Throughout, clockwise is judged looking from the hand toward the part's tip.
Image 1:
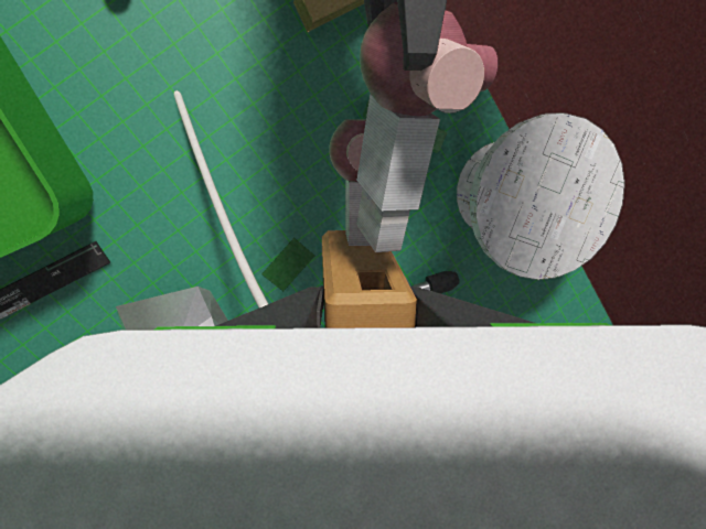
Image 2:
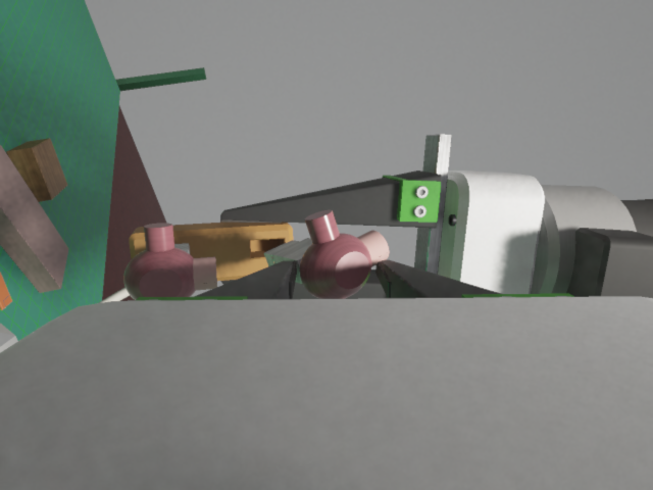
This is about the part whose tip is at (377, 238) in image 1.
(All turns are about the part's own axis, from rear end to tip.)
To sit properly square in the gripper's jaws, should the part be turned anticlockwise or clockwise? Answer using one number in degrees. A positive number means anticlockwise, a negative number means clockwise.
-20
